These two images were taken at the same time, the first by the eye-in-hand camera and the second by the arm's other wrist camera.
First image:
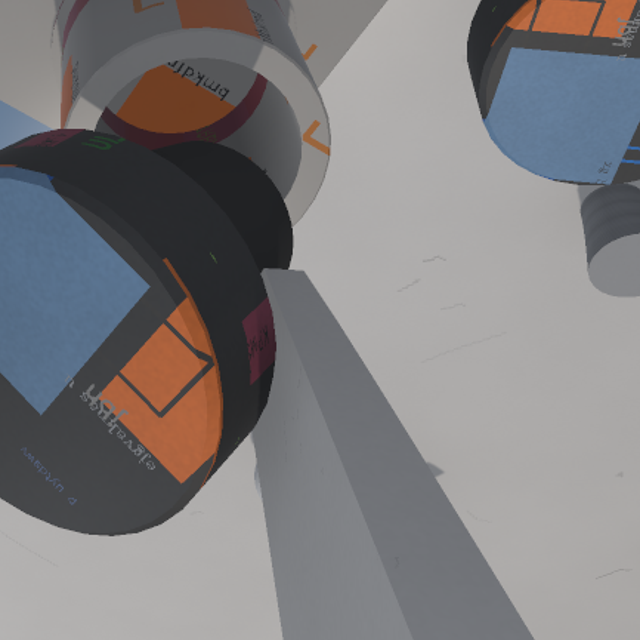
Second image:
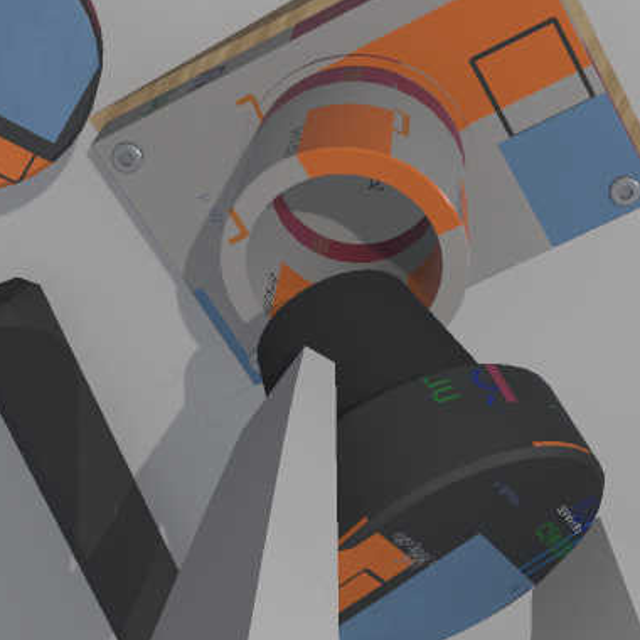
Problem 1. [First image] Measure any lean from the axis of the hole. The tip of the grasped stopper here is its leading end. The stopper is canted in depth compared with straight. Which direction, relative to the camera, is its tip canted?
Away from the camera
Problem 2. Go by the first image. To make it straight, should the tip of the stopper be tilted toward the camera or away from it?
The tip should be tilted 15° toward the camera.
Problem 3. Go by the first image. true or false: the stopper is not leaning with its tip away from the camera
false
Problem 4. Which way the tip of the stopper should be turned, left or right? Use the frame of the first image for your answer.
It should be turned to the left.
